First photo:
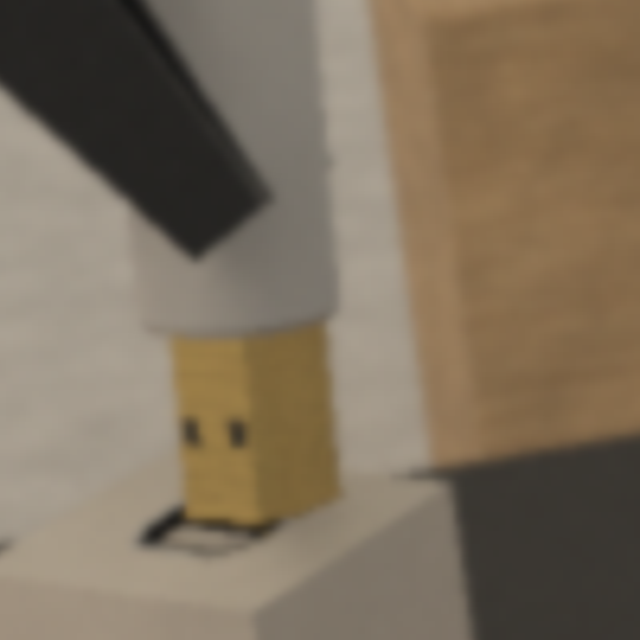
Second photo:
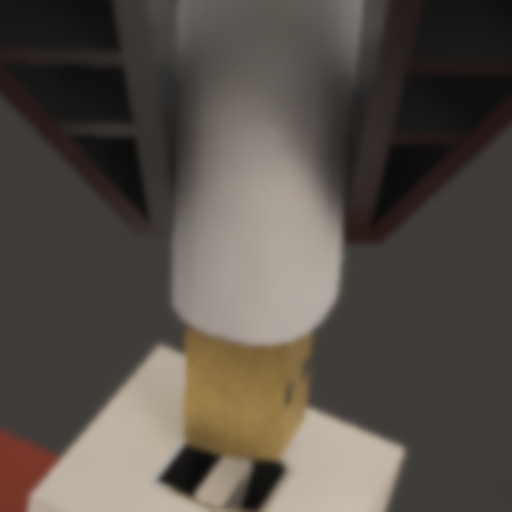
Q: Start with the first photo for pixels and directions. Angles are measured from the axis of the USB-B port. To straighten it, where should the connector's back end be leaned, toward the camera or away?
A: It should be leaned toward the camera.
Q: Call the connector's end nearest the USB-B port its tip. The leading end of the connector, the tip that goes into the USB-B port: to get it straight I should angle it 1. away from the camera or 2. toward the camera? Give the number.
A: 1
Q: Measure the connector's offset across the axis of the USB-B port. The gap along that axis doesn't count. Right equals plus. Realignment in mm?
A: -3.0 mm
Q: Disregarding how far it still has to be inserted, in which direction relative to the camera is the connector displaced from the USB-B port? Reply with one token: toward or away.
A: toward
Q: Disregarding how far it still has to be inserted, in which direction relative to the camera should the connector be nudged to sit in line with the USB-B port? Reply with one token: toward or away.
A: away
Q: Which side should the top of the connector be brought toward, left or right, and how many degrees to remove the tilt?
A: Left, 4°
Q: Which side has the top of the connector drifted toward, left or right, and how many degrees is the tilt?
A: Right, 4°
